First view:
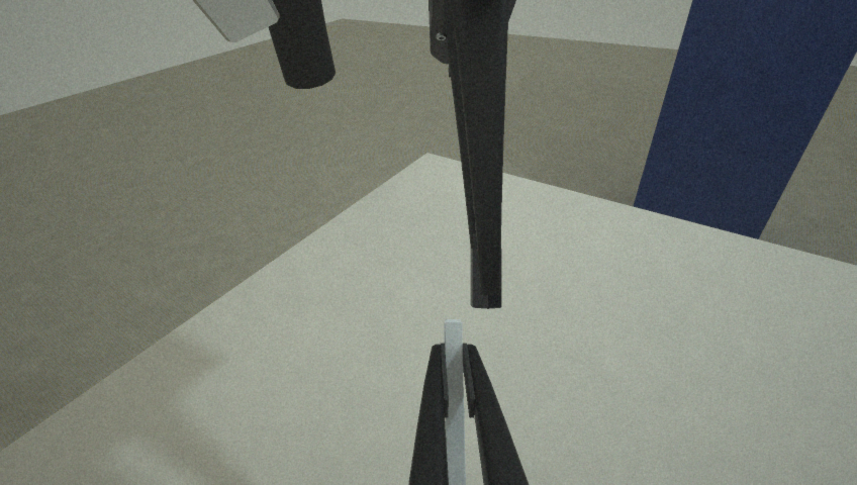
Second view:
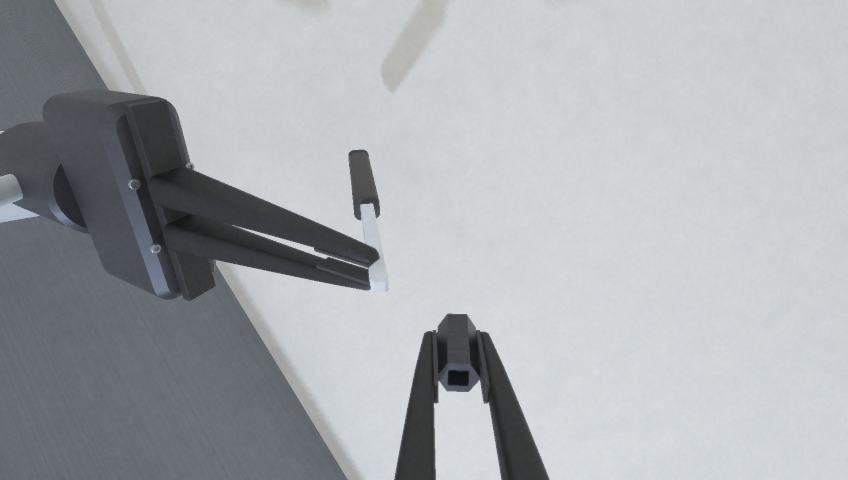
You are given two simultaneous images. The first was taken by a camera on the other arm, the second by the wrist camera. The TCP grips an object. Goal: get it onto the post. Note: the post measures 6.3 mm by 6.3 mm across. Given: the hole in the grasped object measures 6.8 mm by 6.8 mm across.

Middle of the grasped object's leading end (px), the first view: [485, 306]
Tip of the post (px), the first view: [452, 319]
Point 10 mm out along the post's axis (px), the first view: [452, 292]
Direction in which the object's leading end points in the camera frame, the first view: [-0.01, 1.00, -0.03]
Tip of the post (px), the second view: [379, 286]
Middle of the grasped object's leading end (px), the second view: [456, 326]
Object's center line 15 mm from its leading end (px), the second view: [457, 355]
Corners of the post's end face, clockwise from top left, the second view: [372, 281], [386, 280], [387, 292], [372, 293]
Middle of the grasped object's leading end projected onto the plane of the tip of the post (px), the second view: [451, 314]
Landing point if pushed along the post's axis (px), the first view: [486, 324]

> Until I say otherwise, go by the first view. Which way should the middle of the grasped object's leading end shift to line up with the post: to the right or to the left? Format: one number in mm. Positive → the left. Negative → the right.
13.0

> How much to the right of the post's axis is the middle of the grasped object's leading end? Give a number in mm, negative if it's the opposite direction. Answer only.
13.0

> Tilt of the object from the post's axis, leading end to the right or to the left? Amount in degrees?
Left, 2°

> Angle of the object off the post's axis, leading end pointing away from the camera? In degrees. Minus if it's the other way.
13

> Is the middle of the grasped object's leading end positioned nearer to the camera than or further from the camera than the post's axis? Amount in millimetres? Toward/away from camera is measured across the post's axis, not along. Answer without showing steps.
Further, 28.6 mm

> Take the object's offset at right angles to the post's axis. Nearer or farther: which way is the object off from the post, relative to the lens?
Farther

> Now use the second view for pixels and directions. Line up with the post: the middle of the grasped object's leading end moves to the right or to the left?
Left

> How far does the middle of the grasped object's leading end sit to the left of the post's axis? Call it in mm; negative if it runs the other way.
-22.8
